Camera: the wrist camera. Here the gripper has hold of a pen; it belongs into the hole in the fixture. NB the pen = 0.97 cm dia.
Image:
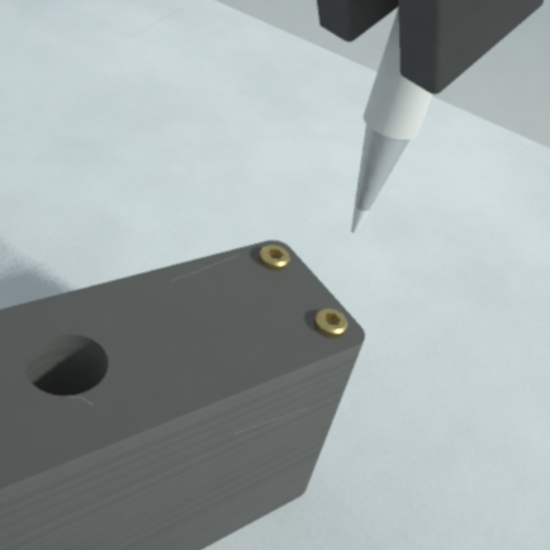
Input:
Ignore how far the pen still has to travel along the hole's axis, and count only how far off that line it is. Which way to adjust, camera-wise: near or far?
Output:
Near.

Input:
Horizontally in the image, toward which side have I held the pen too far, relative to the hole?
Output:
The right.

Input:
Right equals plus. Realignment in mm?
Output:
-39.2 mm

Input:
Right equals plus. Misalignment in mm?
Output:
39.2 mm
